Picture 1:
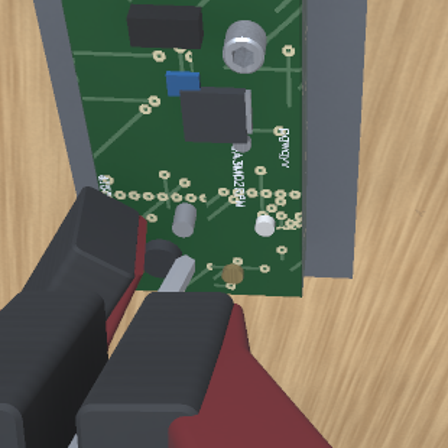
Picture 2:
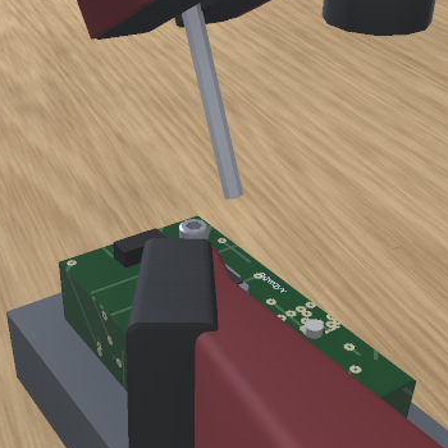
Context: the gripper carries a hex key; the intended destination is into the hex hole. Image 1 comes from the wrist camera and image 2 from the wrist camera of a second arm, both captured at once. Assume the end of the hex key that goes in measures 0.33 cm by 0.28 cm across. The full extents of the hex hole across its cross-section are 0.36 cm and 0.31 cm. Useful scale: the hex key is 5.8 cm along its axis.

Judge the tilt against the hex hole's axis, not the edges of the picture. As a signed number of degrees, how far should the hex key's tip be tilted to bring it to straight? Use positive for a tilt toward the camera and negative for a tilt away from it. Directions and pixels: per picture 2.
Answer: -17°
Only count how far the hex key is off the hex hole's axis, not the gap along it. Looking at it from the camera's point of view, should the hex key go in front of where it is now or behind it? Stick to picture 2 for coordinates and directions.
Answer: behind
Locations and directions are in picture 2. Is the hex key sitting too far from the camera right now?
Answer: No
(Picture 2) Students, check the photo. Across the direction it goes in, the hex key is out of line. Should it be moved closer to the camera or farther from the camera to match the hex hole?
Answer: Farther
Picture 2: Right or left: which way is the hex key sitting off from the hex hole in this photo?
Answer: right
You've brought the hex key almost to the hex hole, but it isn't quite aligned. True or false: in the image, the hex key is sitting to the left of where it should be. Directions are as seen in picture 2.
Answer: False
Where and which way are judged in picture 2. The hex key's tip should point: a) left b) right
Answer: a
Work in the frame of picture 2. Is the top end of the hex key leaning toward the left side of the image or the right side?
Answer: Left side
